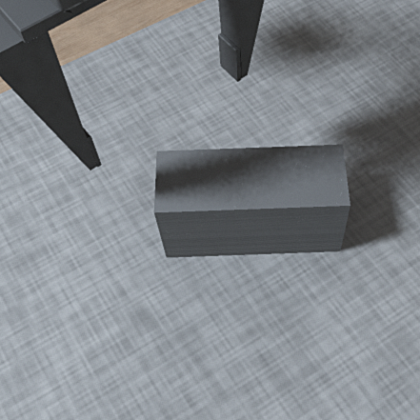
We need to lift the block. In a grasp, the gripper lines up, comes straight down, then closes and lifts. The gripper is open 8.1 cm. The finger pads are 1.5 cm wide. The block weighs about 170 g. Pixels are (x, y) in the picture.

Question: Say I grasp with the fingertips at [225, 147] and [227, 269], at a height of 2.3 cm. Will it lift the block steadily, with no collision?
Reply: Yes
